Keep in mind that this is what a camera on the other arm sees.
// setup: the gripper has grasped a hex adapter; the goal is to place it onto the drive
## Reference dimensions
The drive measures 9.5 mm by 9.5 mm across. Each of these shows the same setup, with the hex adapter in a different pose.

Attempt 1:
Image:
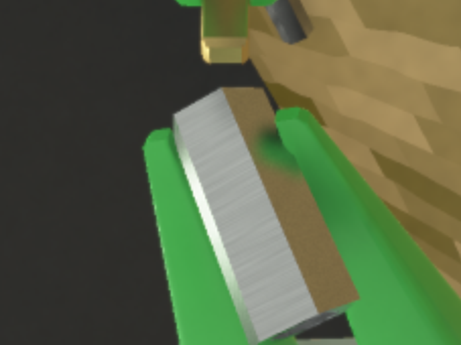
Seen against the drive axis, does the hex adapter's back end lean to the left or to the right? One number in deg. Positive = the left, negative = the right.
-21.6
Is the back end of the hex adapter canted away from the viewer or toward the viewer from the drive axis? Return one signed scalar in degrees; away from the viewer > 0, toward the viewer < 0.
-2.8
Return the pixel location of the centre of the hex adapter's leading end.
[216, 112]
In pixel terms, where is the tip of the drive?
[225, 55]

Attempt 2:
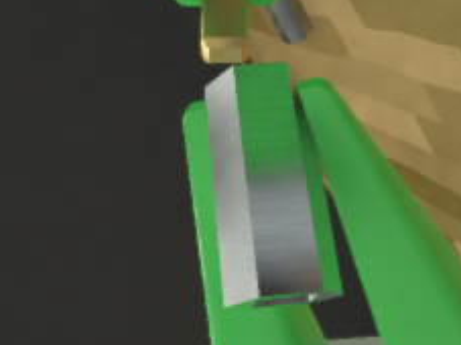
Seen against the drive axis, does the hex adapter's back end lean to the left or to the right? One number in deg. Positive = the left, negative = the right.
-6.2
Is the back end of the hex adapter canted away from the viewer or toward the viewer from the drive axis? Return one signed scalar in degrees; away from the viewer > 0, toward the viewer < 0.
0.4
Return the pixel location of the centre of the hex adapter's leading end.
[255, 83]
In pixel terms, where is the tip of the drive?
[225, 55]

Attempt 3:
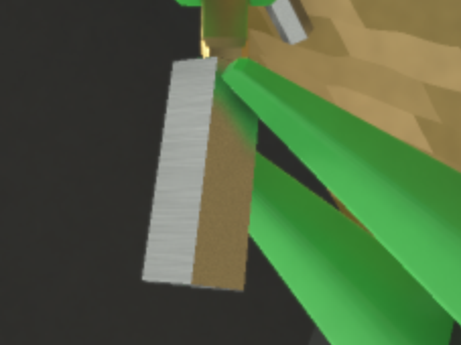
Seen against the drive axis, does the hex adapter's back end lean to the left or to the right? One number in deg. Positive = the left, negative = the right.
5.1
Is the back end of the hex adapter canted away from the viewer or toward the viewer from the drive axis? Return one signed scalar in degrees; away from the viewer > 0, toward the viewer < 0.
6.8
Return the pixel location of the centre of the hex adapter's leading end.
[218, 73]
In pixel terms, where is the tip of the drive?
[225, 55]

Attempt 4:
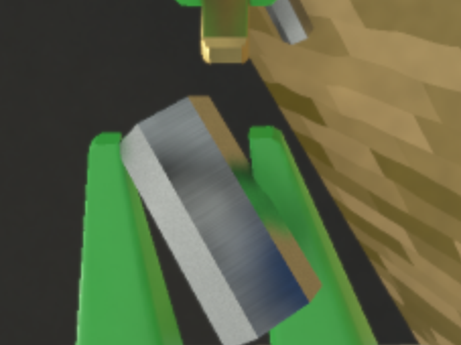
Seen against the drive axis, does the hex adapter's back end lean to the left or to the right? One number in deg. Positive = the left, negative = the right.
-32.0
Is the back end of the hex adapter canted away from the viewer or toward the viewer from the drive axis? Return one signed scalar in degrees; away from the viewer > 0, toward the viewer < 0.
9.8
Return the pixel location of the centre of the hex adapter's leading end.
[162, 120]
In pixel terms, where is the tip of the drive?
[225, 55]

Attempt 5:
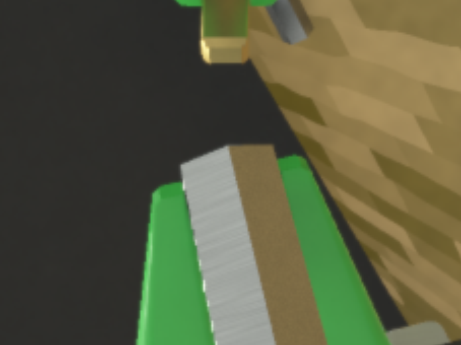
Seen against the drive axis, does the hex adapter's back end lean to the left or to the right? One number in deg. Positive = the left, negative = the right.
-13.4
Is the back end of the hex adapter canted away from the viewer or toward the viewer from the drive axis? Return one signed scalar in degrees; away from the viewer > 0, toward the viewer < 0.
0.0
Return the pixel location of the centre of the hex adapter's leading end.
[226, 162]
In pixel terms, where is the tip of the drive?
[225, 55]

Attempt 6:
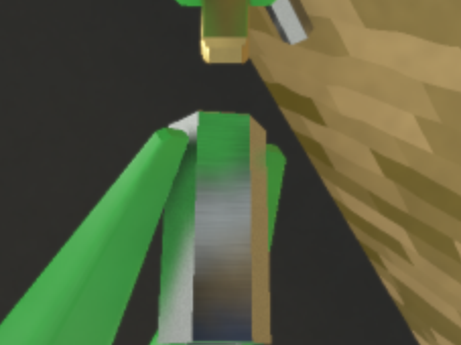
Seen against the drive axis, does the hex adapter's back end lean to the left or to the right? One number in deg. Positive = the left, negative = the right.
-0.4
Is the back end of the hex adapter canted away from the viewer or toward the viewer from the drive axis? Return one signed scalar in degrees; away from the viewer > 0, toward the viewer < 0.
1.6
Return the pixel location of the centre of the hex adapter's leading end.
[217, 127]
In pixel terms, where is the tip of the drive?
[225, 55]

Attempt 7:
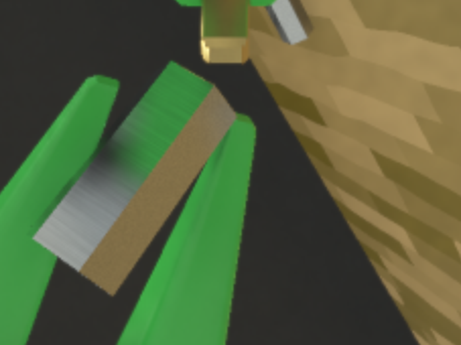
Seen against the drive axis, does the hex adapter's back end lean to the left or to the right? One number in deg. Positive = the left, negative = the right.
32.4
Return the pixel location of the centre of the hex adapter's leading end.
[196, 91]
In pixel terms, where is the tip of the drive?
[225, 55]
